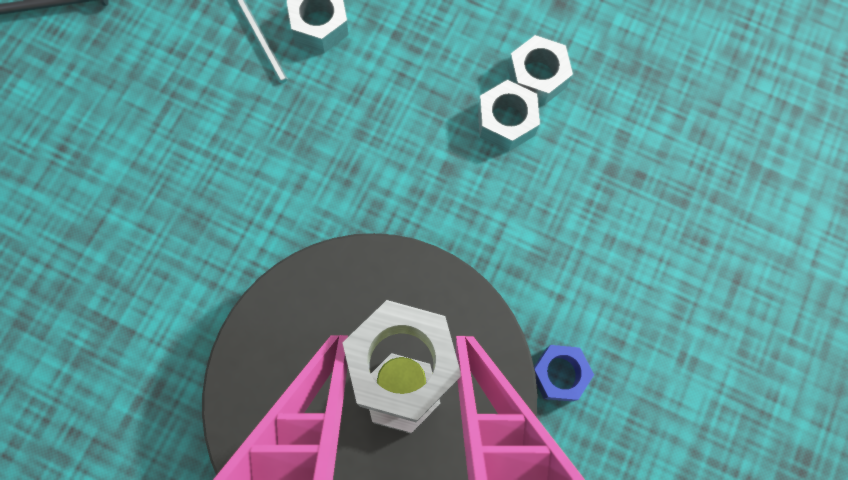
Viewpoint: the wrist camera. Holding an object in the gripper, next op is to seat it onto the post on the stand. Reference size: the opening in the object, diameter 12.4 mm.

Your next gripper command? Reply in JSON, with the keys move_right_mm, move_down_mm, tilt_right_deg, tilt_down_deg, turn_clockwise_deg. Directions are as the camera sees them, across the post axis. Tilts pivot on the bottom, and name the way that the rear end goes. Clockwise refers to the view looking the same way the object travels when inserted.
{"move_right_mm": 0.0, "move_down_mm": 0.1, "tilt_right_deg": 0, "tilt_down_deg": 0, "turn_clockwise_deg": 0}
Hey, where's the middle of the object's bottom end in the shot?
(401,365)
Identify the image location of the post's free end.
(401,381)
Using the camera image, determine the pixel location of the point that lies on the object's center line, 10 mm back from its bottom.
(401,359)
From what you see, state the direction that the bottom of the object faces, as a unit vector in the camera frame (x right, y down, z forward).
[-0.03, 0.27, 0.96]
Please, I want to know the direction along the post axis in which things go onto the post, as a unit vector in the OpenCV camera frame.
[-0.03, 0.27, 0.96]
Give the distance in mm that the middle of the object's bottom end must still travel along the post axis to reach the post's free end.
Unclear from nearly end-on: roughly 29 to 48 mm. A look from the side would settle it.
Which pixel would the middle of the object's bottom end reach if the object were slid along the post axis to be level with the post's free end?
(401,381)
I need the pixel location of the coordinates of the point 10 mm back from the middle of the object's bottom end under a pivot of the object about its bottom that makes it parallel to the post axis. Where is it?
(401,359)
